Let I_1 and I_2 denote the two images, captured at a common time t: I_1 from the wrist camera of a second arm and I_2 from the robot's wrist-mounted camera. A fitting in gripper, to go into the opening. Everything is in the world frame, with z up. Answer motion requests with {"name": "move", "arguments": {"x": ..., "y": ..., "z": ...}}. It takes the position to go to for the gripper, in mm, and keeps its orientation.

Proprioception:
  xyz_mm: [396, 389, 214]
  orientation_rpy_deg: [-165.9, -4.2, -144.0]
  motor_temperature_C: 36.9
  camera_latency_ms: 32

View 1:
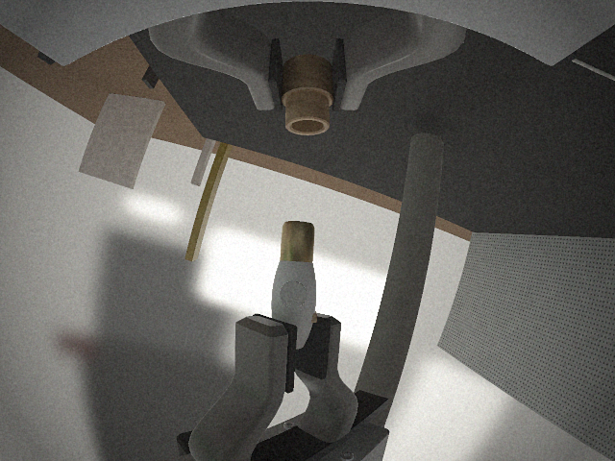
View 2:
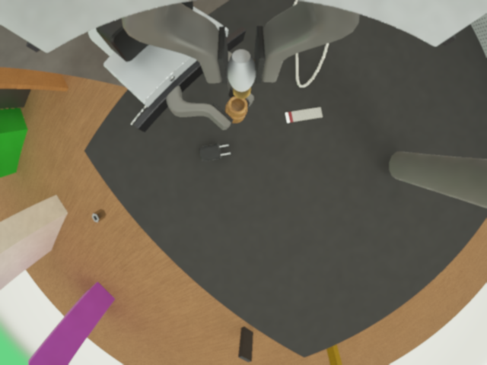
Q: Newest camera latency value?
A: 32 ms
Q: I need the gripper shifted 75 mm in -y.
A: {"name": "move", "arguments": {"x": 396, "y": 314, "z": 214}}
